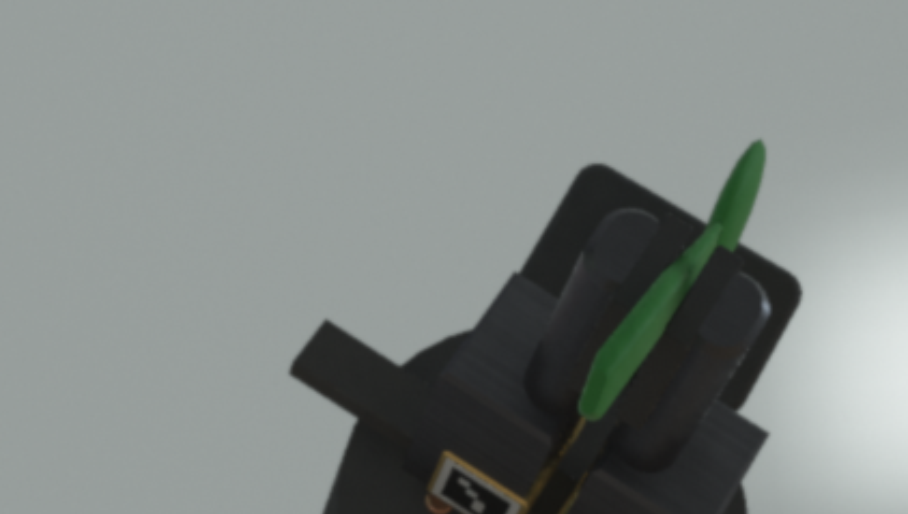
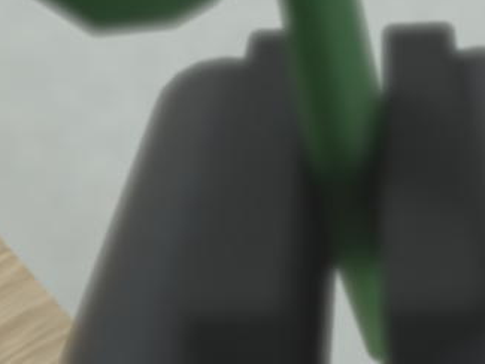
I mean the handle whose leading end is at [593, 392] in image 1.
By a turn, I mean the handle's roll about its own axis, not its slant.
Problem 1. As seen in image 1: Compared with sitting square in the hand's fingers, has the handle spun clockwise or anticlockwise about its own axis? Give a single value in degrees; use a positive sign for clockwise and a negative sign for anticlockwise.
-11.2

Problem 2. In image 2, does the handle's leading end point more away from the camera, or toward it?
Away

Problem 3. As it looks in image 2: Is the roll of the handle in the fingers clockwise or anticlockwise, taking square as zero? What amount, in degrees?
11.2° clockwise

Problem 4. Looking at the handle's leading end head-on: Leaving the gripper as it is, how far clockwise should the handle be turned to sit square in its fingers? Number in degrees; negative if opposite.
11.2
